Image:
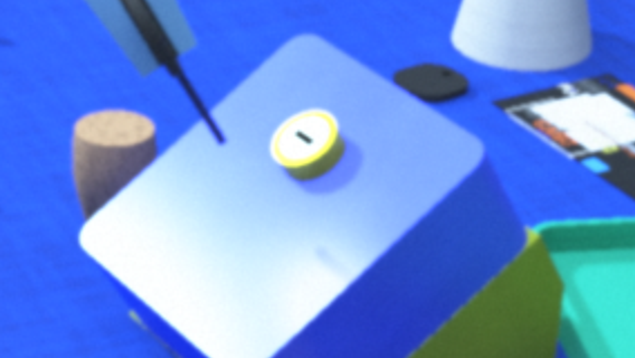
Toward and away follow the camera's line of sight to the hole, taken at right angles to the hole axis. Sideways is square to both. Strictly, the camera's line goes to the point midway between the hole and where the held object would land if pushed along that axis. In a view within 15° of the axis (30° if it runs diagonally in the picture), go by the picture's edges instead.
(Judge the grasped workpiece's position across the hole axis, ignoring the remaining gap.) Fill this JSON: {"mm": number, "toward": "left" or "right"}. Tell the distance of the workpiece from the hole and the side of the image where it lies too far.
{"mm": 19.7, "toward": "left"}
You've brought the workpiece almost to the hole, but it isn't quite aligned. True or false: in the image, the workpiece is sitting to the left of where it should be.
True
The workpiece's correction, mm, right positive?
19.7 mm
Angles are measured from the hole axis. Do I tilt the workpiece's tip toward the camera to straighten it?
Yes.
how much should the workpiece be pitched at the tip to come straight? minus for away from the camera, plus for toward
+2°
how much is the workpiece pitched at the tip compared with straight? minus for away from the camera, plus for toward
-2°
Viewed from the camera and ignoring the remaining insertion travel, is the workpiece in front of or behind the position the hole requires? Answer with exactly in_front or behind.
in_front
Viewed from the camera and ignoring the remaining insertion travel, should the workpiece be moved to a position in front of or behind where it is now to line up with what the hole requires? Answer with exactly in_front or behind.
behind
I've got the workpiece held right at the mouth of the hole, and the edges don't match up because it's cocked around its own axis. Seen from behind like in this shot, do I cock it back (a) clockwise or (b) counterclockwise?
b
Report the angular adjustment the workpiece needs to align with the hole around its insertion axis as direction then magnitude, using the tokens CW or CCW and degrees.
CCW 17
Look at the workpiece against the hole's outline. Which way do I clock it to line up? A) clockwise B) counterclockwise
B
